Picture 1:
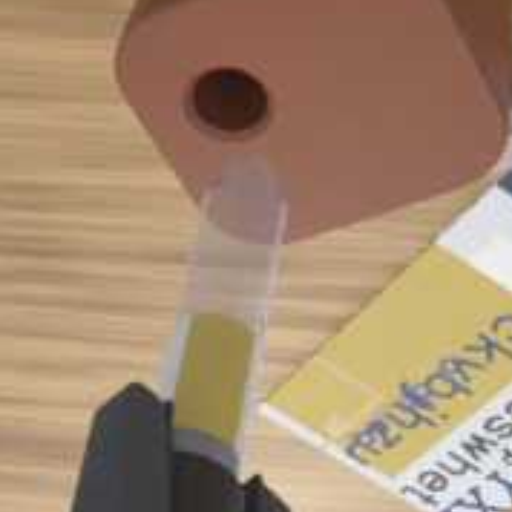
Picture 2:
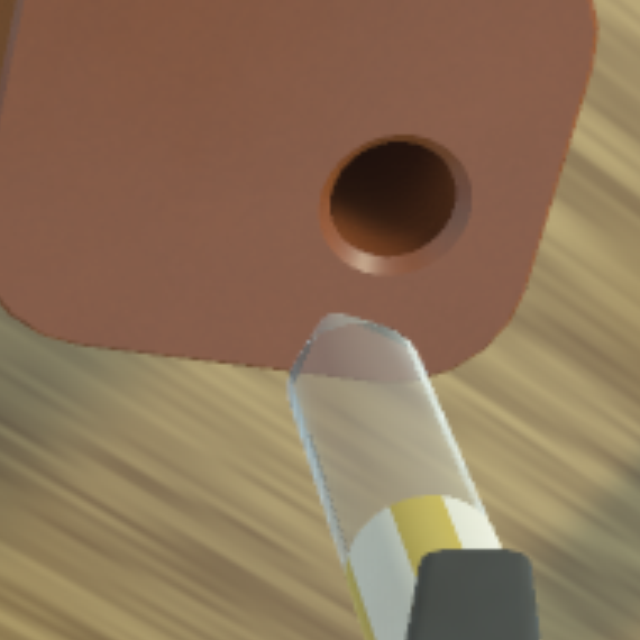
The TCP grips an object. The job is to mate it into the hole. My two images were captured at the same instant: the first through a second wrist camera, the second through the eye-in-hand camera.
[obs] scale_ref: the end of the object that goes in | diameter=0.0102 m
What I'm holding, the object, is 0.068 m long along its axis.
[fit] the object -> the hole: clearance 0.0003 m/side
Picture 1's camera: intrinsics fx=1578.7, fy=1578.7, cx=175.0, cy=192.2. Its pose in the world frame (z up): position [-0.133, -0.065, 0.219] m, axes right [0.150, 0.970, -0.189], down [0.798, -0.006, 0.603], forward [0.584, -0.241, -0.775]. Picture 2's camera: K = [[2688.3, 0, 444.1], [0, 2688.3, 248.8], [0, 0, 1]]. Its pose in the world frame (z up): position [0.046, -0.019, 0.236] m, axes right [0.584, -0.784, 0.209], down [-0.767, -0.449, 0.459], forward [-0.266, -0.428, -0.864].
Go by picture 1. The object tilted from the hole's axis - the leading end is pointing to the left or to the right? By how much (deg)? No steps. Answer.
left, 1.5 deg

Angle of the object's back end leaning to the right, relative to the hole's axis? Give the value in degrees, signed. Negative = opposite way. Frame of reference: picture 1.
1.5

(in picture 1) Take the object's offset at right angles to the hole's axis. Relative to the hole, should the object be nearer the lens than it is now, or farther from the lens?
Farther

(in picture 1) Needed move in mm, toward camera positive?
-7 mm

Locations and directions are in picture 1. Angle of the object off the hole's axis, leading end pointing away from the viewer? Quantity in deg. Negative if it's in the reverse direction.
-0.9

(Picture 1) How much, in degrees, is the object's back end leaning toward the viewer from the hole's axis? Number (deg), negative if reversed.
-0.9
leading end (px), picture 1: (254,161)
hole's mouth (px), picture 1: (228,104)
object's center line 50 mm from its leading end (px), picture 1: (191,457)
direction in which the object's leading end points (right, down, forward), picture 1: [0.17, -0.62, 0.77]
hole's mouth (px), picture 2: (395,205)
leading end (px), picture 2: (334,327)
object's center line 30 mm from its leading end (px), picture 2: (411,533)
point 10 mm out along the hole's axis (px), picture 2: (419,261)
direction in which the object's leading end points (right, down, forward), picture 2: [-0.21, -0.43, 0.88]
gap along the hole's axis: 20 mm
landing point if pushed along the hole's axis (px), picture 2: (292,209)
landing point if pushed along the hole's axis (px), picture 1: (276,74)
